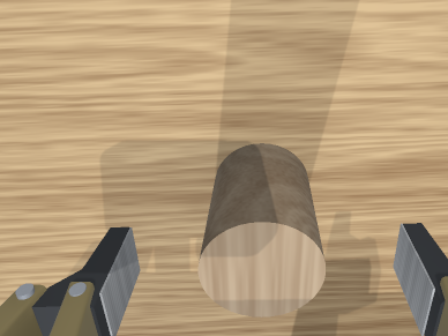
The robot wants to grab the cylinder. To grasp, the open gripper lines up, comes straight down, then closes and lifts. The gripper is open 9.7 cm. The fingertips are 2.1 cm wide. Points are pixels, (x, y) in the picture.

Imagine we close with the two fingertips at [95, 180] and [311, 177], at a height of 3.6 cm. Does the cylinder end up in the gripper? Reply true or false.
false
